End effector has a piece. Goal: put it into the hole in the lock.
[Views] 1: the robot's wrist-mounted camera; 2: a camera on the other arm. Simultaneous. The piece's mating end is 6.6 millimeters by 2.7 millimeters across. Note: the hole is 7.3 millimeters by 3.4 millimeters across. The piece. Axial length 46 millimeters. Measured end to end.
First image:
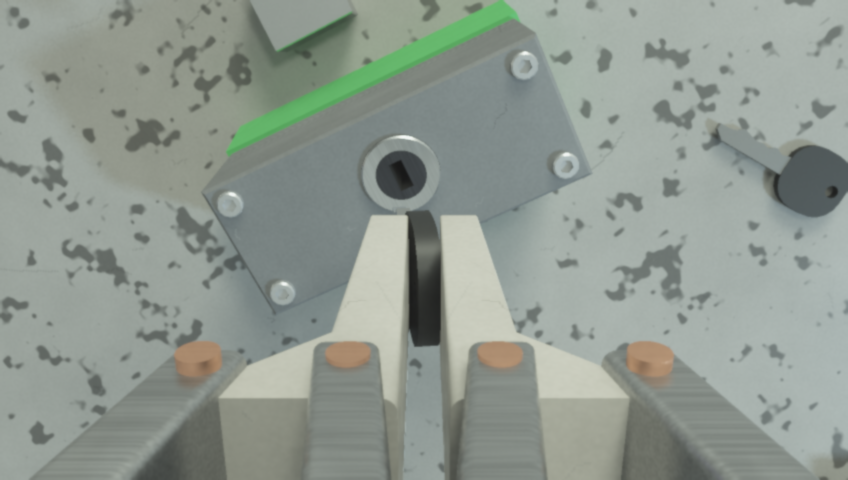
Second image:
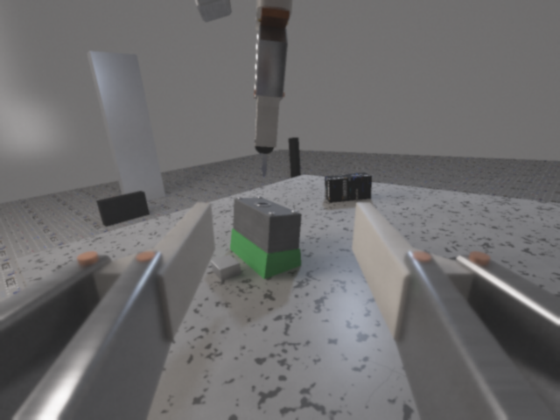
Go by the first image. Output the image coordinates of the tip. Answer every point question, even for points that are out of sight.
[399, 211]

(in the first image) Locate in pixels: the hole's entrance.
[401, 175]

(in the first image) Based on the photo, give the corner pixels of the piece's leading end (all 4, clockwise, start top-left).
[392, 207], [405, 206], [405, 215], [392, 216]

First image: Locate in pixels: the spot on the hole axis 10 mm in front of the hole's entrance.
[401, 187]

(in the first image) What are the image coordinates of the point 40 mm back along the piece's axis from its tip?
[425, 289]

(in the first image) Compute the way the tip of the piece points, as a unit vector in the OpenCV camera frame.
[-0.14, -0.35, 0.93]

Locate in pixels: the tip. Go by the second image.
[263, 176]

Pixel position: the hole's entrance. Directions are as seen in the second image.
[262, 203]

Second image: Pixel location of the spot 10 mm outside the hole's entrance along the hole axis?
[263, 194]

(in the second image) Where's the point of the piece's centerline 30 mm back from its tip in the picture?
[264, 148]

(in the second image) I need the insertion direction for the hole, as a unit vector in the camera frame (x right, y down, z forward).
[-0.07, 0.97, 0.23]

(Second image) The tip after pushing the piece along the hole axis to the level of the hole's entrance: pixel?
[261, 203]

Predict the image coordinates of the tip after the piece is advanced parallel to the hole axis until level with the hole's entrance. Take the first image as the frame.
[399, 171]

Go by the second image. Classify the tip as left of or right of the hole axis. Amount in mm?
Left, 1.0 mm

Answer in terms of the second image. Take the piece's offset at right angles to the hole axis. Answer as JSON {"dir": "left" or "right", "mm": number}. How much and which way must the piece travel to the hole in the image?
{"dir": "right", "mm": 1.0}

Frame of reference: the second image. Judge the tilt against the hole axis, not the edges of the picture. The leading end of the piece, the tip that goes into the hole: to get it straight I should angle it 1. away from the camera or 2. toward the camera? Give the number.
1

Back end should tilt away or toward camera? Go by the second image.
toward

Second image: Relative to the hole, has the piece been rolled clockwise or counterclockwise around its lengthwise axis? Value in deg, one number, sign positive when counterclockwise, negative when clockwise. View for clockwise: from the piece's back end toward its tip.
-25

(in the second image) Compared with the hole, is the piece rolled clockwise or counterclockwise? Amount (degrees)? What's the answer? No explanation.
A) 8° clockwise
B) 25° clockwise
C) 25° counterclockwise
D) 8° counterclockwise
B
